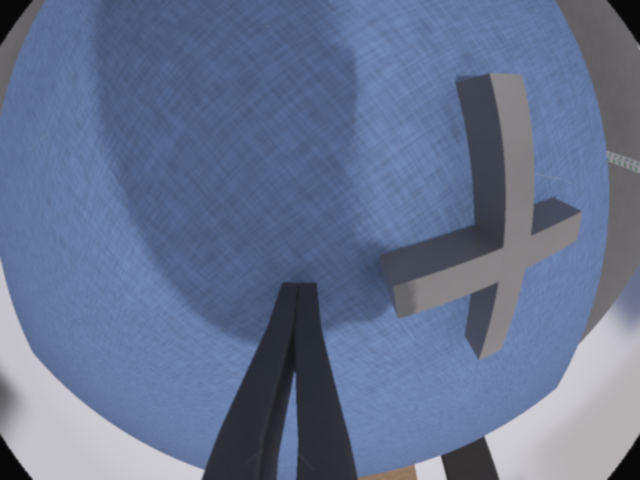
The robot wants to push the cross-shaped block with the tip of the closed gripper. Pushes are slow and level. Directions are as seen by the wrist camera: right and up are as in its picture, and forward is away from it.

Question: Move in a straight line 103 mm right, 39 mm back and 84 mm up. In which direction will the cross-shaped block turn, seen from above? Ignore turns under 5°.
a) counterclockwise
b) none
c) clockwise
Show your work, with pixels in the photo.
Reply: The push goes from (300, 300) to (514, 129).
In the photo, it goes mostly right.
The center of mass is at (500, 247). Projected to the push's height, it's at (493, 241).
The push's line passes above the center of mass.
Pushing right, above the center of mass, turns it clockwise.
Answer: c
